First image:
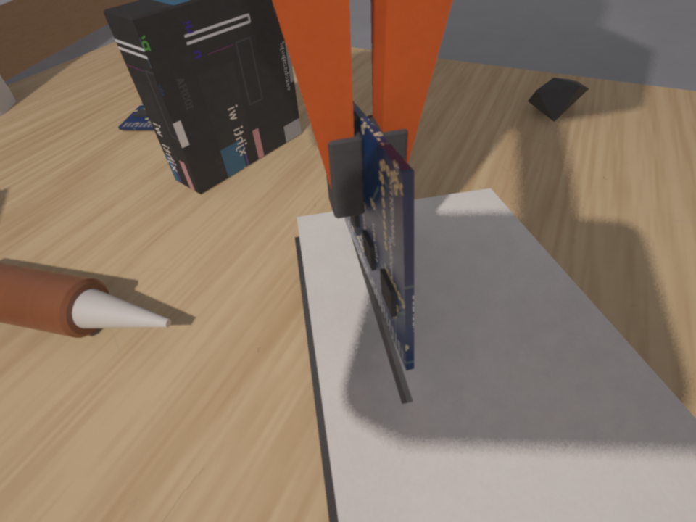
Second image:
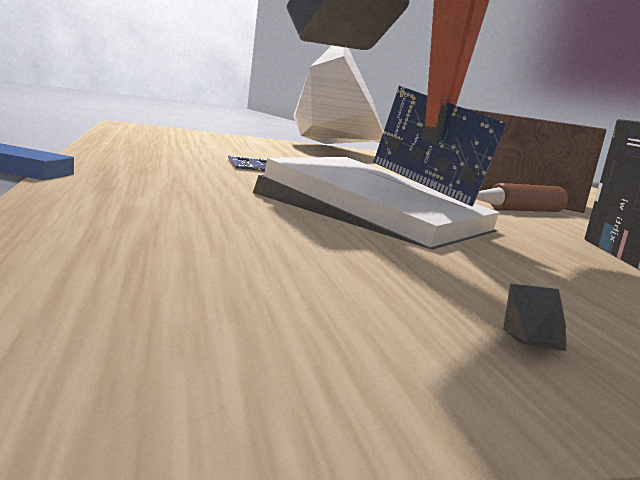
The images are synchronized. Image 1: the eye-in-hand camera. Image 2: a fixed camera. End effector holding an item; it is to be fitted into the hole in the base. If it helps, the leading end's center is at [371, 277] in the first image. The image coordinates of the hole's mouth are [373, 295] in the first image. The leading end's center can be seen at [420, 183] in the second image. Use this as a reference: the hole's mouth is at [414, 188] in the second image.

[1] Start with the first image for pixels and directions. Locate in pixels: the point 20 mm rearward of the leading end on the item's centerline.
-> [365, 205]

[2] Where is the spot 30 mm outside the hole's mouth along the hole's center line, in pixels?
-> [371, 187]

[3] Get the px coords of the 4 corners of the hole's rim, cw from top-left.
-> [348, 229], [356, 227], [412, 400], [401, 402]

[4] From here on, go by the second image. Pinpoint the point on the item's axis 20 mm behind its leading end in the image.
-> [435, 144]

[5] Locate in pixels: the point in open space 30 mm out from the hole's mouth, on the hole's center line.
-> [430, 128]

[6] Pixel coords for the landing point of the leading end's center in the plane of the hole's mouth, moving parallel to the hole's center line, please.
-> [418, 190]

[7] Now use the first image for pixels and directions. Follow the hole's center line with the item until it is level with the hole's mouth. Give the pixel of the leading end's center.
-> [371, 287]

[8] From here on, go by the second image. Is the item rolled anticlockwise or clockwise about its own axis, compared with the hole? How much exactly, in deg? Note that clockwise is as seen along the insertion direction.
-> 2° anticlockwise

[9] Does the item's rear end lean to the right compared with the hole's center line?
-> Yes

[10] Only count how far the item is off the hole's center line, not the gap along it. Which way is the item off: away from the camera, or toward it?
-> toward

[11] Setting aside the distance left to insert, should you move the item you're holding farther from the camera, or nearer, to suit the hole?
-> Farther

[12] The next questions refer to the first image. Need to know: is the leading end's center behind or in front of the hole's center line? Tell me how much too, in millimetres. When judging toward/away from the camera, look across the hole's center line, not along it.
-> 3 mm behind

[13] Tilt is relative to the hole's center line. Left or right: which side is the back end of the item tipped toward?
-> Left

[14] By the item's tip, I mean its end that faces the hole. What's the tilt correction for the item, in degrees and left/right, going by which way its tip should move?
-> 3° left
